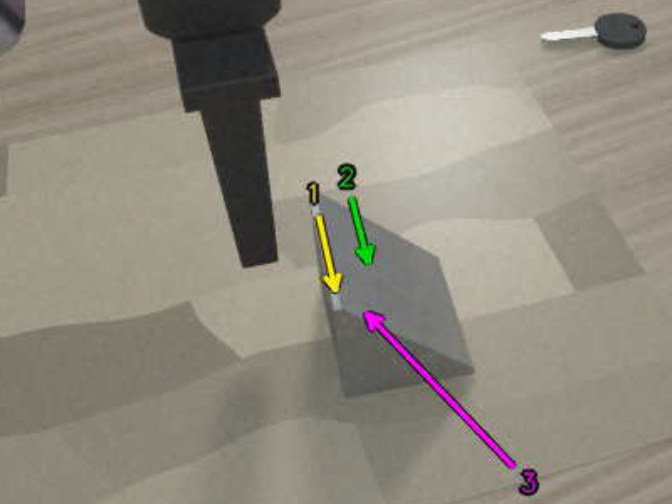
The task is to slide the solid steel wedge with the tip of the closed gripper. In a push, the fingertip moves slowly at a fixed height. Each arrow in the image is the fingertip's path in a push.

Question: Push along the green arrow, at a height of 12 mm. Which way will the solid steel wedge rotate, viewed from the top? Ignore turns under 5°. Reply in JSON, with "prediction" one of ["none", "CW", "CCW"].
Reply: {"prediction": "none"}
